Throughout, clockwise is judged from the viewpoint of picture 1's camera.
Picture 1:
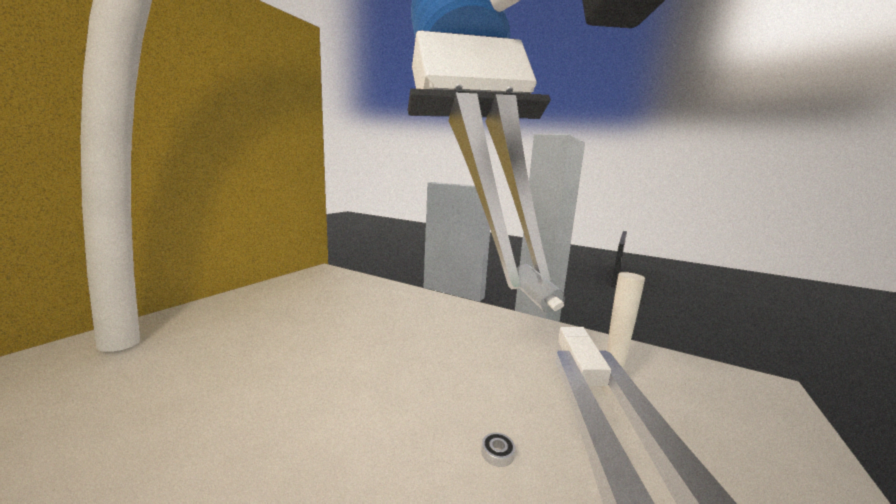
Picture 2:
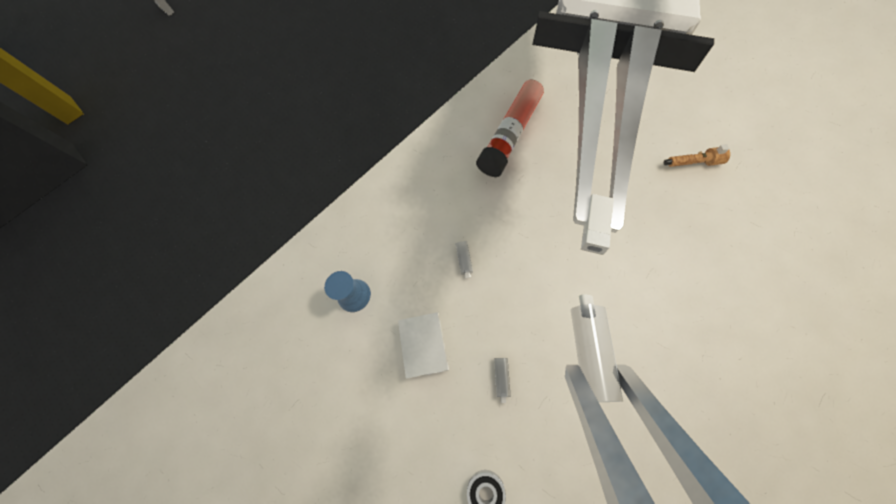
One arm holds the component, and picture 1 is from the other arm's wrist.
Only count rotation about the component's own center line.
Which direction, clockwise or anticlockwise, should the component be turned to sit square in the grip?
Clockwise
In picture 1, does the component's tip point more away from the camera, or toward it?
Toward
